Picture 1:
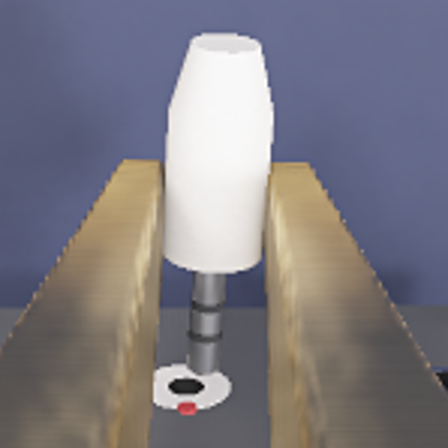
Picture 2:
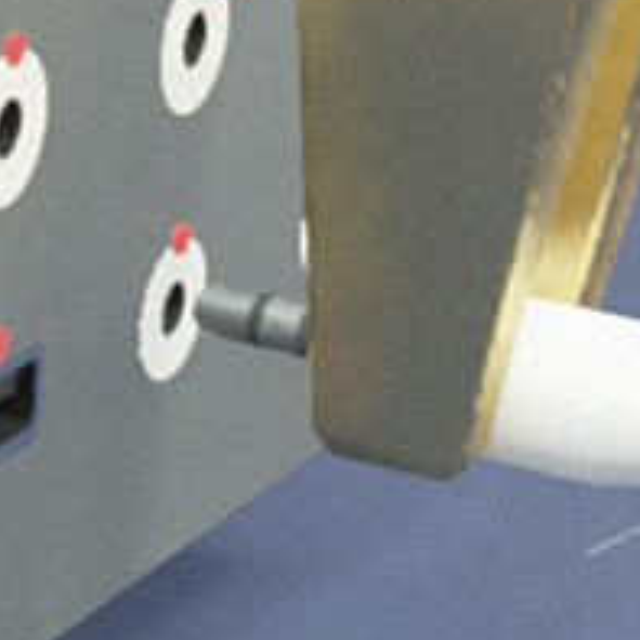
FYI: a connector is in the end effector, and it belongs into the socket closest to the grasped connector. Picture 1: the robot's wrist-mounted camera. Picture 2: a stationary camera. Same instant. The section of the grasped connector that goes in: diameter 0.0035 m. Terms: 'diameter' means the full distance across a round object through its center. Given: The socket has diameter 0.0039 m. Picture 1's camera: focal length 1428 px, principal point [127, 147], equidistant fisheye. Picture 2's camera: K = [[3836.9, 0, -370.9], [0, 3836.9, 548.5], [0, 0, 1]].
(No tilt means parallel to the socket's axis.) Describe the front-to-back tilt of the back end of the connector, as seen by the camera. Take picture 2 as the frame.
Leaning toward the camera
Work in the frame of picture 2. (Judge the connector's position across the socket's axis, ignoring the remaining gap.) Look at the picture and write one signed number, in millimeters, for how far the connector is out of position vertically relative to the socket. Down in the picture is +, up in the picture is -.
-0.6 mm
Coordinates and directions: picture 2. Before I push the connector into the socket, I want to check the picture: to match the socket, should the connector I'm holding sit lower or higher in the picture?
lower
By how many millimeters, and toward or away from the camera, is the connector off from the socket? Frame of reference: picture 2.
2.0 mm toward the camera.
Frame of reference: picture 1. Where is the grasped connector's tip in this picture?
[202, 370]
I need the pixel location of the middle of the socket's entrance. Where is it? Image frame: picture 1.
[186, 386]
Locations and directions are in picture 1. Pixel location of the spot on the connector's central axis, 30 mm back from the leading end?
[222, 102]
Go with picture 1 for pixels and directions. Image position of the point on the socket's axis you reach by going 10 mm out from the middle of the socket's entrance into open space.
[187, 304]
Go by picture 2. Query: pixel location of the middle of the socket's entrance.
[172, 309]
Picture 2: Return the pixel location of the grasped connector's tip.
[201, 305]
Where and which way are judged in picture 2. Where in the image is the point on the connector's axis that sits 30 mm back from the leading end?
[636, 408]
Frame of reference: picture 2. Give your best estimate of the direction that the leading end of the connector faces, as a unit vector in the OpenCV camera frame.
[-0.81, -0.24, 0.53]
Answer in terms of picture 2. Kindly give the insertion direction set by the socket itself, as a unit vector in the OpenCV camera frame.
[-0.84, -0.23, 0.50]
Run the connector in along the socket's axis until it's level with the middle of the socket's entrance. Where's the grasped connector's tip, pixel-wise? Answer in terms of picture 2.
[163, 297]
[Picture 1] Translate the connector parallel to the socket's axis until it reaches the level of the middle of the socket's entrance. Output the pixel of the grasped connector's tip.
[202, 392]
